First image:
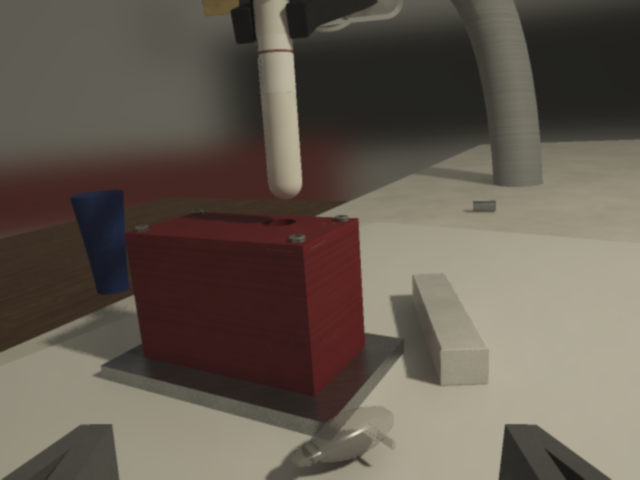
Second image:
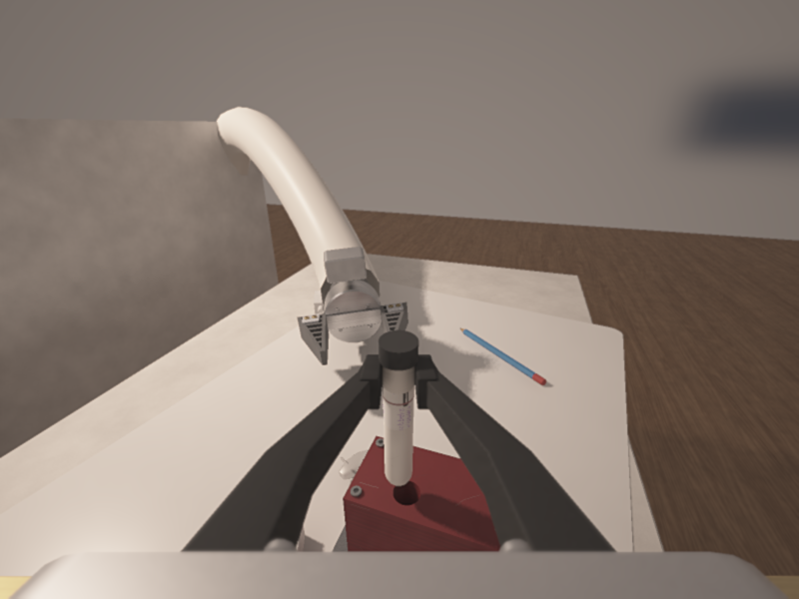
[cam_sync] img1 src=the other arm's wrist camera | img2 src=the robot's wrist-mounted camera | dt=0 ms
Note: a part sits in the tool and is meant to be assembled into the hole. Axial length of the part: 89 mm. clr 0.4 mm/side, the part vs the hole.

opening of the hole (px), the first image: (278, 222)
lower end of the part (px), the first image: (286, 198)
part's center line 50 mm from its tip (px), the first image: (277, 77)
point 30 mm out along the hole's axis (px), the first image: (272, 153)
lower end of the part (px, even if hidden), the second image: (398, 479)
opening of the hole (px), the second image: (406, 492)
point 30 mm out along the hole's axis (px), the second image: (407, 452)
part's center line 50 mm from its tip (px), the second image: (398, 409)
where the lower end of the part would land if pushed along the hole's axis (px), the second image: (398, 492)
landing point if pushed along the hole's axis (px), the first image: (288, 222)
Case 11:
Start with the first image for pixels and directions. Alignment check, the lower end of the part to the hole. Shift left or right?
left
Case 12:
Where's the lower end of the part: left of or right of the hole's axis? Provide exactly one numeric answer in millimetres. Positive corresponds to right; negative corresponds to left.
4.3
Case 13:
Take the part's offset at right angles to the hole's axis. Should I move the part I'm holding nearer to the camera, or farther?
I should move it farther.
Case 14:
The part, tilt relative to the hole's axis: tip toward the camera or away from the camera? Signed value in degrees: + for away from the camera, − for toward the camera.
-2
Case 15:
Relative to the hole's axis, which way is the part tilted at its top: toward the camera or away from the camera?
away
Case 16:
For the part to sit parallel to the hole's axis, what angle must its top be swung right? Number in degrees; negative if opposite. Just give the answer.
-1
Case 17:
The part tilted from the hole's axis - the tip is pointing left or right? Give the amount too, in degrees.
left, 1°
